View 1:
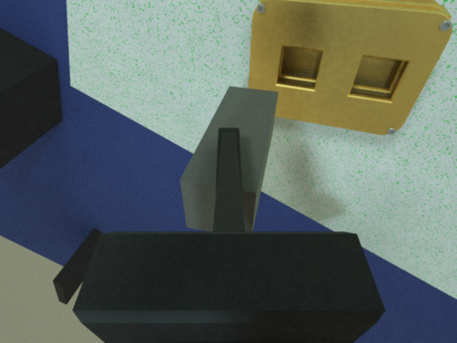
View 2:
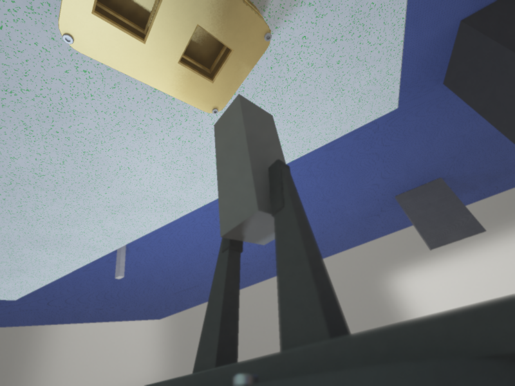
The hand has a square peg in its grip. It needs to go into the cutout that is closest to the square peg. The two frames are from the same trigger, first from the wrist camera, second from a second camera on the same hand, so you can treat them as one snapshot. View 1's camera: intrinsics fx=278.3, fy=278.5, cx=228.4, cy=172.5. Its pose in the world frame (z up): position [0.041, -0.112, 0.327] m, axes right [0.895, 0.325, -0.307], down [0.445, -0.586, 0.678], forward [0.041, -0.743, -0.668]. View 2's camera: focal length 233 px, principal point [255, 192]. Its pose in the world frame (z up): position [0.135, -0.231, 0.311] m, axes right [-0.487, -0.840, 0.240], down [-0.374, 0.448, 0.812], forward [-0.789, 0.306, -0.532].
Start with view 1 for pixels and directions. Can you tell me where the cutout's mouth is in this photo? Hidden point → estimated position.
[298, 69]

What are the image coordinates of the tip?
[251, 111]

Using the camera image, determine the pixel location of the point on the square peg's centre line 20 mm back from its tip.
[245, 130]

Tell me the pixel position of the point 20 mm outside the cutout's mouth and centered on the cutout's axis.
[293, 82]

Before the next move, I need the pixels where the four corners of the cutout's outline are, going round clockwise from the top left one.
[281, 46], [323, 51], [314, 90], [276, 84]

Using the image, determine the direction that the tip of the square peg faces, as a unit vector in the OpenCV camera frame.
[0.22, -0.65, 0.73]

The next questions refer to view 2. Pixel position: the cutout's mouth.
[206, 56]

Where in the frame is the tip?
[243, 120]

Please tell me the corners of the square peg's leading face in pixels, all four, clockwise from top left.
[238, 93], [272, 115], [246, 141], [213, 125]

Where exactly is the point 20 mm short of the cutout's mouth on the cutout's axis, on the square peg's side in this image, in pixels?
[210, 72]

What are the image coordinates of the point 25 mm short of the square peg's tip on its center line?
[248, 150]

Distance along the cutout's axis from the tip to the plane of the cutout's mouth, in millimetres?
58.2 mm

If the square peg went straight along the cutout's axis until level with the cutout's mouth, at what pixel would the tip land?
[226, 69]

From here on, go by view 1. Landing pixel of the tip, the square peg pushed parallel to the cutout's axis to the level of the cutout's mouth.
[273, 66]

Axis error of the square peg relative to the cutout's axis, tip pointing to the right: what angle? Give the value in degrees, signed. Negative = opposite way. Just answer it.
-4

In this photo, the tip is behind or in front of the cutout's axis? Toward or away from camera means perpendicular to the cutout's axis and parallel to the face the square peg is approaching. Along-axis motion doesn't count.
behind

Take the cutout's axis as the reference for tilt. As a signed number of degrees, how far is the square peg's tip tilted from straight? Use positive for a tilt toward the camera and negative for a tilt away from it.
-4°

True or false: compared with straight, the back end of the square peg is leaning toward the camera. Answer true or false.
true

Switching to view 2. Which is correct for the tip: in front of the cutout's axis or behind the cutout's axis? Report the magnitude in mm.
12.6 mm behind
